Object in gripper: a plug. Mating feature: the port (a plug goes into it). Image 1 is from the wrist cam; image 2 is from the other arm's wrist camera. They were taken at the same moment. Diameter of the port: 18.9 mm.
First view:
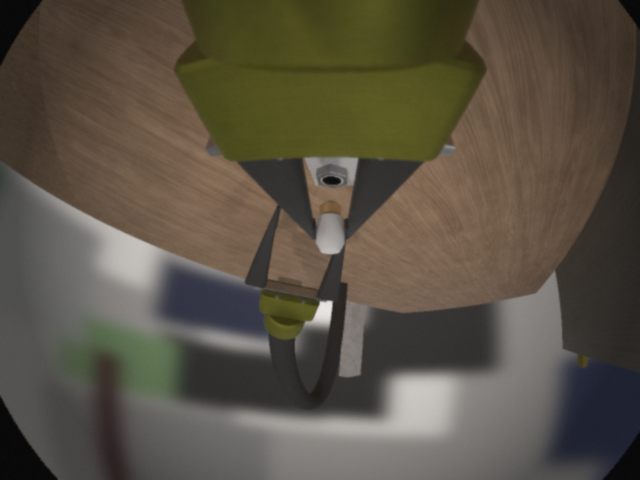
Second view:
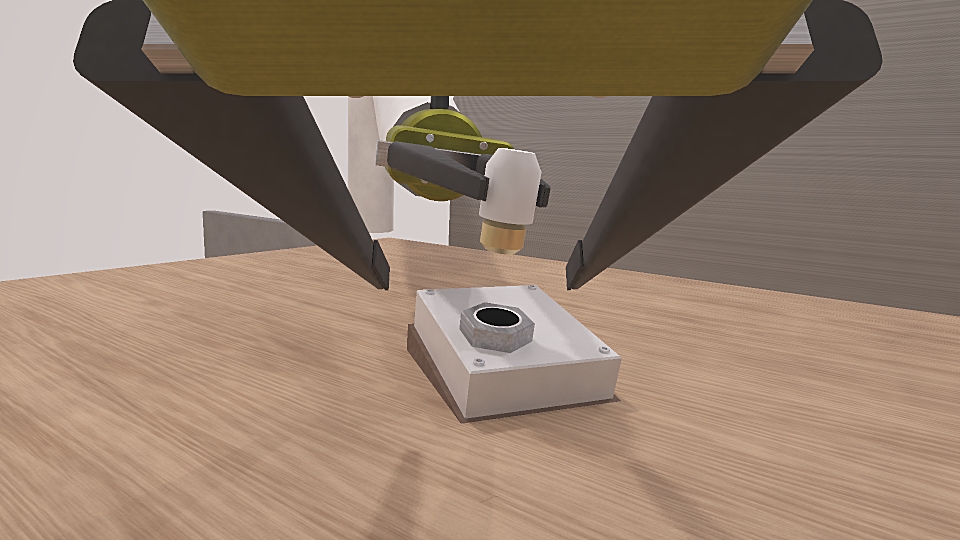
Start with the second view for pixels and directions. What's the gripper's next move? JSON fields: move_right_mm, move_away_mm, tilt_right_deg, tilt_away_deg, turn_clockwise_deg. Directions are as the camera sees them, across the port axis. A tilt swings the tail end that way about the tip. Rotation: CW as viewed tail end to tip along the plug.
{"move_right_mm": 2.4, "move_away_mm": -8.2, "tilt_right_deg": -2, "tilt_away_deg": -5, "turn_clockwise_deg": 0}
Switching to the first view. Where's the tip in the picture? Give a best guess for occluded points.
(330, 204)
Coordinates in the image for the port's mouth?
(331, 180)
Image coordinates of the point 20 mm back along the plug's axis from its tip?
(330, 225)
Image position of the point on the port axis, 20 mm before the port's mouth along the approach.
(330, 200)
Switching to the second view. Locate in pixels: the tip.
(500, 250)
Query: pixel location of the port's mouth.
(497, 316)
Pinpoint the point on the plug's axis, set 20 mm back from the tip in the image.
(507, 204)
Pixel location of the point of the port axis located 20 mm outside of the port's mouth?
(503, 273)
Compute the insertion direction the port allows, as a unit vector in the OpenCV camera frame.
[-0.10, 0.94, 0.34]
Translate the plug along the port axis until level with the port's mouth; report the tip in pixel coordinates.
(493, 308)
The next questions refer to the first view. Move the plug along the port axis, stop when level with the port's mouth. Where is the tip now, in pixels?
(332, 176)
